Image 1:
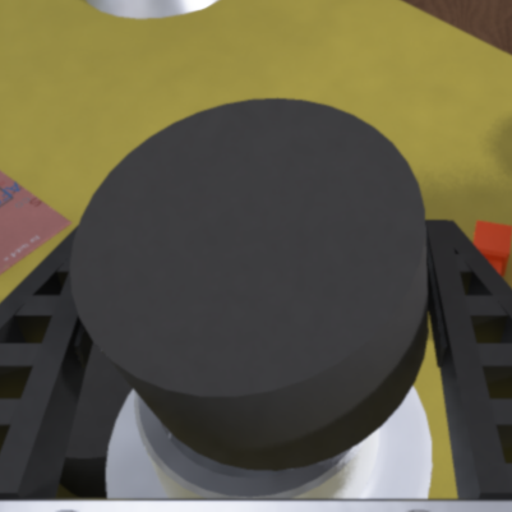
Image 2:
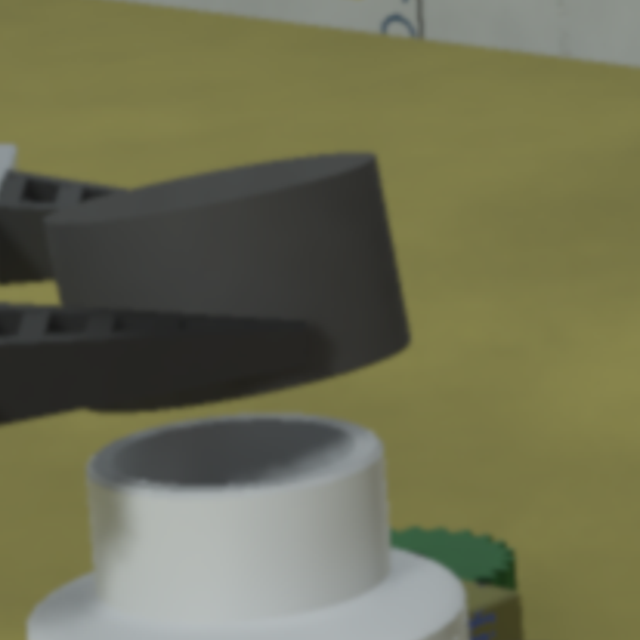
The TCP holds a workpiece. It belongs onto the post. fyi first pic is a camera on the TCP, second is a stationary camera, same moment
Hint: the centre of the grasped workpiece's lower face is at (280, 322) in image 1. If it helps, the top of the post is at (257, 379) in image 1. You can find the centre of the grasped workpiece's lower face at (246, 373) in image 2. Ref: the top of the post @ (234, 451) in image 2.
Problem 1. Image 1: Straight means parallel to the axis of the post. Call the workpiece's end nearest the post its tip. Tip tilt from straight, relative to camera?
5.9° away from the camera.

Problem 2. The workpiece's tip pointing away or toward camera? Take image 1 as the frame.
away

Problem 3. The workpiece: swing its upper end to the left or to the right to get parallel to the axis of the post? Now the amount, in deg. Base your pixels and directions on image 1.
6.9° right

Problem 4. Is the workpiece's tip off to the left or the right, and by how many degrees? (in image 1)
The right, 6.9°

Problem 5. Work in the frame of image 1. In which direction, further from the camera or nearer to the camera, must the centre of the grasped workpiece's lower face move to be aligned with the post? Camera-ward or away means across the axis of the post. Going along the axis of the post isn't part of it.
Nearer
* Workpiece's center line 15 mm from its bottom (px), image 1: (261, 272)
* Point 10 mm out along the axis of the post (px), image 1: (251, 346)
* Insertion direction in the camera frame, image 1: [0.04, 0.70, 0.71]
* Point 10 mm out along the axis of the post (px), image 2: (228, 383)
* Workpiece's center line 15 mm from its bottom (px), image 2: (225, 269)
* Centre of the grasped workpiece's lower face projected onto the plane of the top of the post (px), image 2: (252, 459)
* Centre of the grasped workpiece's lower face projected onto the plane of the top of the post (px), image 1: (285, 364)

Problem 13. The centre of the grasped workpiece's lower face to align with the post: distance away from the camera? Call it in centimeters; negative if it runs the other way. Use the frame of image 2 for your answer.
0.49

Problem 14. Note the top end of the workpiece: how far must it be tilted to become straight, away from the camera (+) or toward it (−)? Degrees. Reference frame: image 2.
-6.2°

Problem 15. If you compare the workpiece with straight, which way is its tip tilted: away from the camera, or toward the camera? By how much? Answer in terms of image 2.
Toward the camera, 6.2 degrees
